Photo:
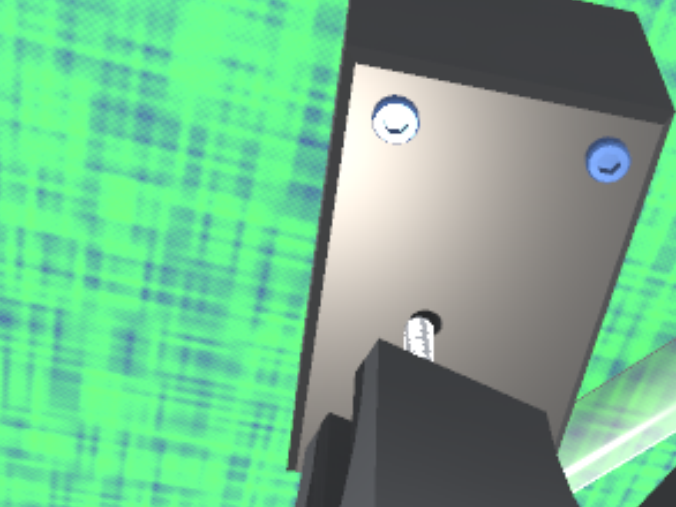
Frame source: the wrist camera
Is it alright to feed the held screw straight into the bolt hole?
No. Shift the held screw 0.7 mm right and 0.8 mm farther from the camera. Then slide it straight in.
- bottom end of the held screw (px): (418, 327)
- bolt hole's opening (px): (425, 324)
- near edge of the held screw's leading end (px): (418, 316)
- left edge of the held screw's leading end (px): (404, 327)
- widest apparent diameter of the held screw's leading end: 28 px
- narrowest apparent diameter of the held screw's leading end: 23 px
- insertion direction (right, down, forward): [-0.09, -0.66, 0.74]
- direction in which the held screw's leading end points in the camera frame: [-0.09, -0.66, 0.74]
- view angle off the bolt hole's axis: 36°
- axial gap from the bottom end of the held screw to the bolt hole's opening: 1.7 mm
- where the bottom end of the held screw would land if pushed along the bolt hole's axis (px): (418, 318)
